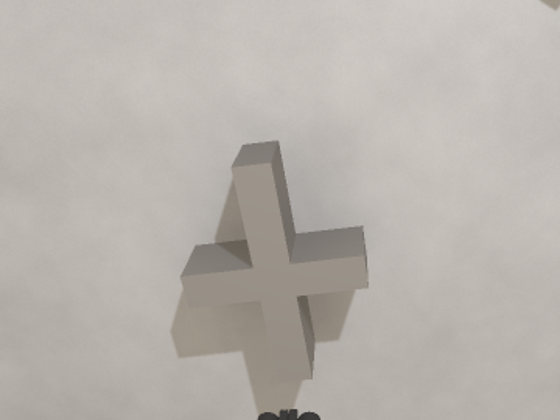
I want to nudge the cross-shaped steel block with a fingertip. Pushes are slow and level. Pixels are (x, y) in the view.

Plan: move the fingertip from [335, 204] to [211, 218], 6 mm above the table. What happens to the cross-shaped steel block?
It slides, and turns counterclockwise by about 40° (seen from above).

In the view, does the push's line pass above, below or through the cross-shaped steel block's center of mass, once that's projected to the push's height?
Above it

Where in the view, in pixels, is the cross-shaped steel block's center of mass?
[278, 265]

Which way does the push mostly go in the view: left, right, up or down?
left
